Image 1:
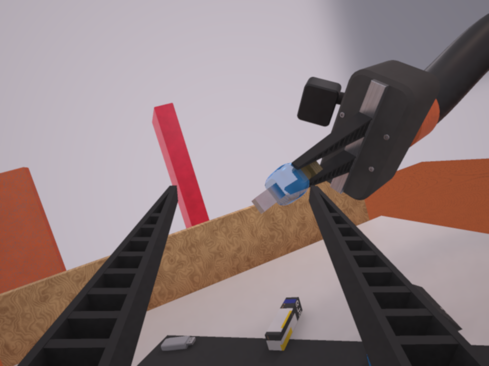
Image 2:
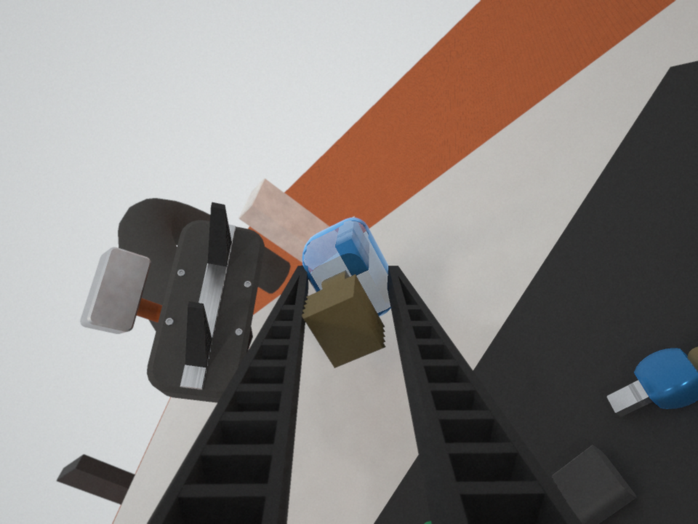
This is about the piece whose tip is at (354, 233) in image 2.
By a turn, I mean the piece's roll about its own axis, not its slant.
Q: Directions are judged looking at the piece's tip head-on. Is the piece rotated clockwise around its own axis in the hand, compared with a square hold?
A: yes
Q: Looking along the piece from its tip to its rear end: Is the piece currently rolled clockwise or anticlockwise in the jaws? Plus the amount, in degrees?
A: 29° clockwise
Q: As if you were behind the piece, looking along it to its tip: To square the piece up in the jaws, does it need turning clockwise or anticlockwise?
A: clockwise
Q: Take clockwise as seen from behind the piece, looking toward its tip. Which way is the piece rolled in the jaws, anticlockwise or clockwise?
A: anticlockwise
